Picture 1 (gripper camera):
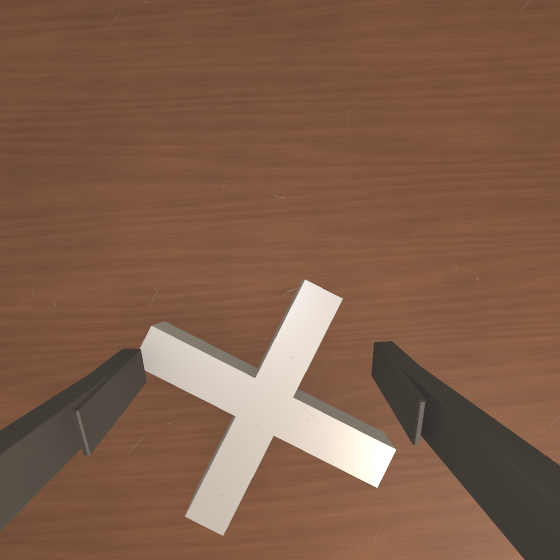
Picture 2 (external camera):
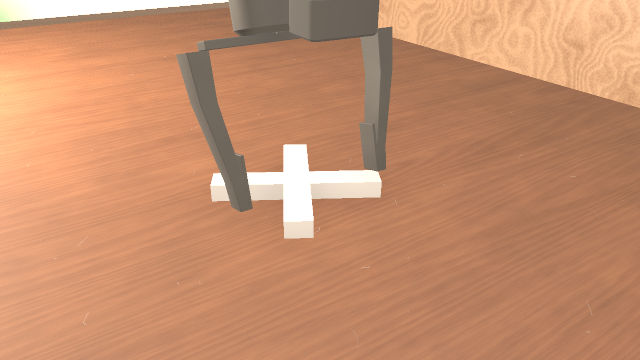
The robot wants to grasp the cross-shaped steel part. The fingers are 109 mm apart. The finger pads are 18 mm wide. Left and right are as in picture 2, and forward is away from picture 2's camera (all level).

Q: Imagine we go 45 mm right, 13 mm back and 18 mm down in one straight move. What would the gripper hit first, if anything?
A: The cross-shaped steel part
